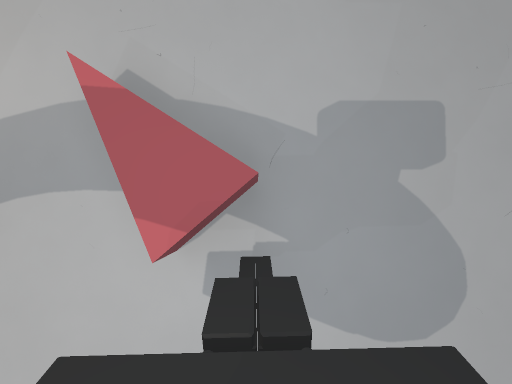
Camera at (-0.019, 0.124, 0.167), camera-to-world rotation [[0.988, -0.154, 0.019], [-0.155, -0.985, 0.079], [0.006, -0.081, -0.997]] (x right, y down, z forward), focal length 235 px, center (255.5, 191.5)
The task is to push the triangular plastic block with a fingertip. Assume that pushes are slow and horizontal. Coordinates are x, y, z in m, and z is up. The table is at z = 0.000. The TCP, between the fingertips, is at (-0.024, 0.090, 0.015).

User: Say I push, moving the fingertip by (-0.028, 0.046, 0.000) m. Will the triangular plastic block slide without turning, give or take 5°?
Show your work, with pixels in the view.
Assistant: The push goes from (255, 266) to (201, 201).
In the view, it goes mostly up.
The center of mass is at (170, 166).
The push's line passes through the center of mass.
Pushing up, through the center of mass, slides it with almost no turn.
Answer: Yes

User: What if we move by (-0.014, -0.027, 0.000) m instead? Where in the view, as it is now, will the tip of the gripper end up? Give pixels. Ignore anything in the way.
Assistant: (240, 313)
